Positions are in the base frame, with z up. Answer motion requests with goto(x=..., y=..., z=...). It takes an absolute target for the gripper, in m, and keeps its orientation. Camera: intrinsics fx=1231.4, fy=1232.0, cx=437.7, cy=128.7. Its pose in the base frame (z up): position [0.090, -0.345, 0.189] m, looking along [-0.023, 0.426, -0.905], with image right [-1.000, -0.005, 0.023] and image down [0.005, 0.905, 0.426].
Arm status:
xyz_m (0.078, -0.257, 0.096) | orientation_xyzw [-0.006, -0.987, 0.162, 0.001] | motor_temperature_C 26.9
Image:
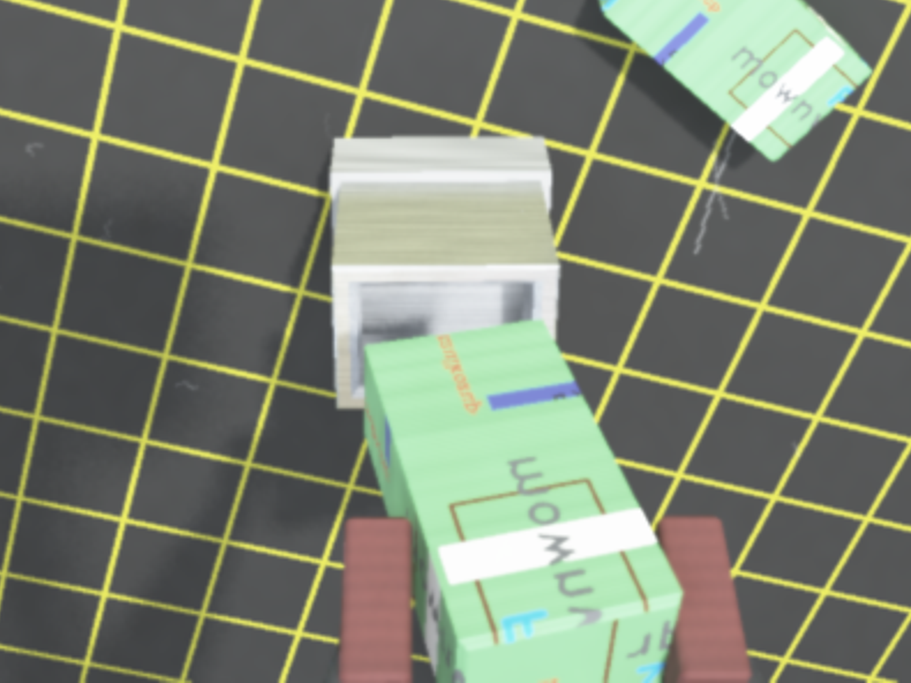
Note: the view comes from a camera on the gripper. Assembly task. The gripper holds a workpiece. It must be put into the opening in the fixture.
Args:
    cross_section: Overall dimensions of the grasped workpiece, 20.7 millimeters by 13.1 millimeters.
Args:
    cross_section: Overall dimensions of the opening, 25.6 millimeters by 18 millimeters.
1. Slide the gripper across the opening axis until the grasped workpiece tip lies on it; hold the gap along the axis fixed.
goto(x=0.078, y=-0.238, z=0.096)
